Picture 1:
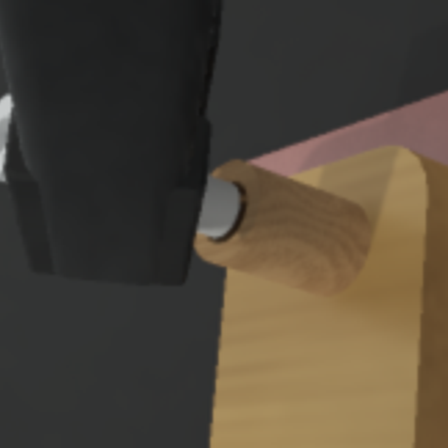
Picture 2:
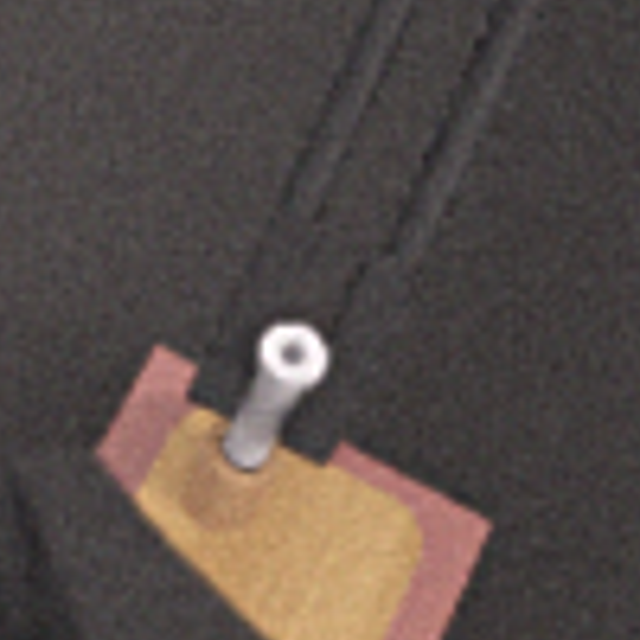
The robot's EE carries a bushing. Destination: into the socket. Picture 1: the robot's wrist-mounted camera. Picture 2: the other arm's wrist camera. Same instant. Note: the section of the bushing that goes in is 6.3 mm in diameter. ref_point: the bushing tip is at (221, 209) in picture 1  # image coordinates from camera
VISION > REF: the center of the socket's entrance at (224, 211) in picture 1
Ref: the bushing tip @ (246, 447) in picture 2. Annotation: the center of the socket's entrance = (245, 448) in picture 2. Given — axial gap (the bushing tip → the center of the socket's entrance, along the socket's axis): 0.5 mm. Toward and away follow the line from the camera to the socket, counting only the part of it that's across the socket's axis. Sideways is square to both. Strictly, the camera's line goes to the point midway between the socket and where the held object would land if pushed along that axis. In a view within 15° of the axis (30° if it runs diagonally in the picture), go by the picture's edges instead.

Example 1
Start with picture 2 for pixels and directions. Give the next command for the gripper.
It's lined up and straight, so guide it straight in.
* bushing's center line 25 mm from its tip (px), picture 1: (24, 143)
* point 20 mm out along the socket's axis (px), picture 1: (71, 159)
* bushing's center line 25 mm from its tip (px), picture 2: (288, 363)
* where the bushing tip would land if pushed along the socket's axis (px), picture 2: (245, 448)
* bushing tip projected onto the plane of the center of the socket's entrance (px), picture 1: (224, 211)
